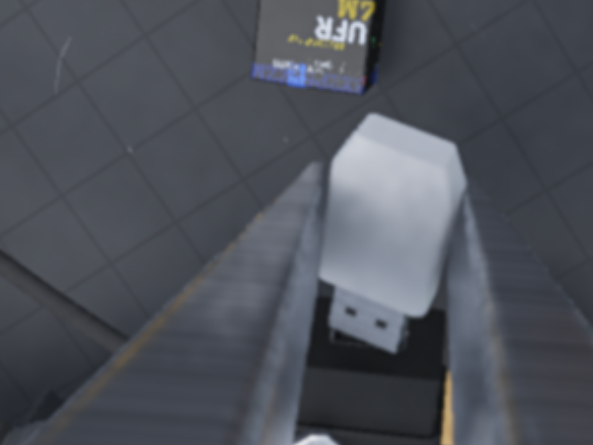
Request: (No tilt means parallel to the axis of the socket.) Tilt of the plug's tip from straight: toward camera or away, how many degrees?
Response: Away, 10°

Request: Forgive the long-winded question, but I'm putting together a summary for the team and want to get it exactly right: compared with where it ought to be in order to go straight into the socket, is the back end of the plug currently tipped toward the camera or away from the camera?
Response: Toward

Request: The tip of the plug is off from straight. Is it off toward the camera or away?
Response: away

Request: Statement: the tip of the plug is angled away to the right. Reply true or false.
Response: false

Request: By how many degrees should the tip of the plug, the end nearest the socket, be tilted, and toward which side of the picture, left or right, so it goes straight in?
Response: 5° to the right

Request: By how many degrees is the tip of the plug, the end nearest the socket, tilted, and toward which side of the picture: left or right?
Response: 5° to the left

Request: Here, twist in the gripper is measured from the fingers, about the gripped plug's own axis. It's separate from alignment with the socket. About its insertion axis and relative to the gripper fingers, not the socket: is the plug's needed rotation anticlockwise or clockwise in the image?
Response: anticlockwise

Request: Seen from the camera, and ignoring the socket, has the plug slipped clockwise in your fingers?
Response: Yes

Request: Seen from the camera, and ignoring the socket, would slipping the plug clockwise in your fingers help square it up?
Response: No

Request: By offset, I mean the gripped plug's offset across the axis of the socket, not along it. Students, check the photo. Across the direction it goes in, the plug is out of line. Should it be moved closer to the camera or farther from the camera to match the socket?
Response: Farther

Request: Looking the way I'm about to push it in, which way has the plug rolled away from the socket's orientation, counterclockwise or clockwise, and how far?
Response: Clockwise, 15°.
